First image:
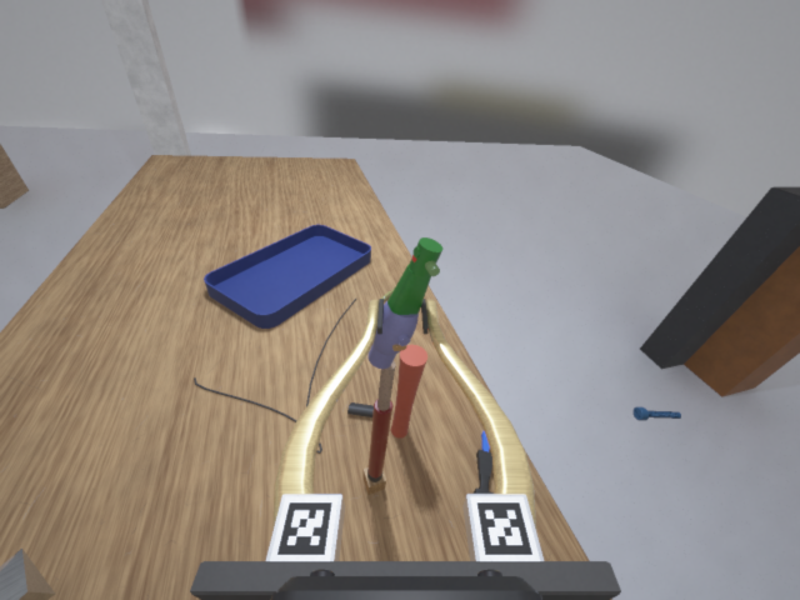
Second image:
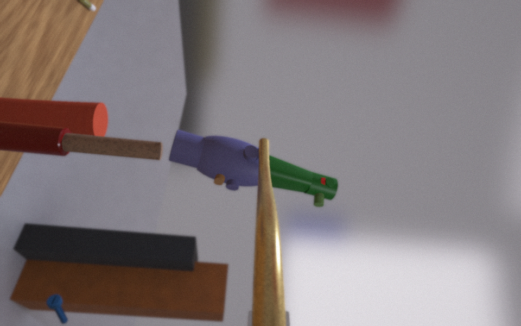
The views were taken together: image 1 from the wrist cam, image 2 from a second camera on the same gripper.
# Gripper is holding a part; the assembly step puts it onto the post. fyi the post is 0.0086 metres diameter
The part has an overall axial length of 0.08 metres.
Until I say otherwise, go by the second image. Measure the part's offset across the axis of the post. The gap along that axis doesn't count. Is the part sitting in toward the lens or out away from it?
in
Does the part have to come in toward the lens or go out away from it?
out
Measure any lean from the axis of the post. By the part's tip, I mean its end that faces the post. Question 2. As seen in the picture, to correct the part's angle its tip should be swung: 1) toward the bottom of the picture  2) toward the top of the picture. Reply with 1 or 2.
1
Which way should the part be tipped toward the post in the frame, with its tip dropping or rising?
dropping
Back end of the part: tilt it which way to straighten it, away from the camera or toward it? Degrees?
Toward the camera, 7.3°
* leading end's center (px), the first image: [380, 359]
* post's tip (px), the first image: [388, 364]
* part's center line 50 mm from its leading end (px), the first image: [408, 296]
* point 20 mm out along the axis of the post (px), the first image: [391, 341]
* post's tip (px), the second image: [160, 151]
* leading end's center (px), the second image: [173, 145]
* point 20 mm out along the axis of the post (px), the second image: [203, 155]
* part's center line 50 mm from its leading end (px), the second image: [275, 173]
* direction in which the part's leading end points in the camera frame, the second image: [-0.94, -0.26, -0.20]
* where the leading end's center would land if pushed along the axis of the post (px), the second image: [159, 143]
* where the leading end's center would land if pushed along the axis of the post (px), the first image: [379, 365]
